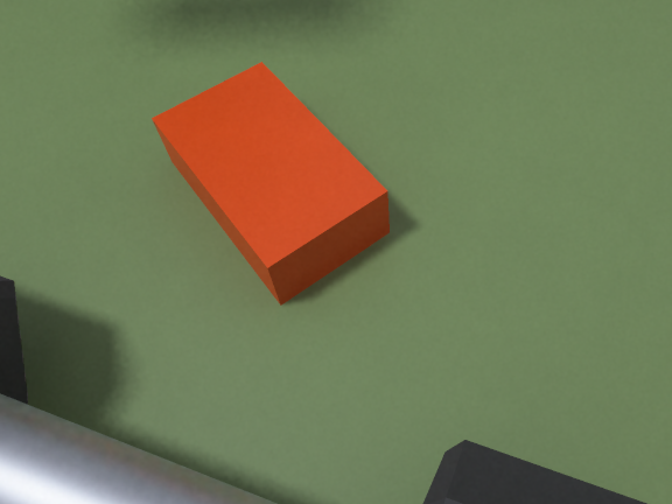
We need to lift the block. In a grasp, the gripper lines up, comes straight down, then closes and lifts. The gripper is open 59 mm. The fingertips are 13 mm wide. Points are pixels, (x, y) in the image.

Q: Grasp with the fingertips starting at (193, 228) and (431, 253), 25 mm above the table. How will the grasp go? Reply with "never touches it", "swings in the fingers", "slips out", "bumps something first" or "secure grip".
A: never touches it
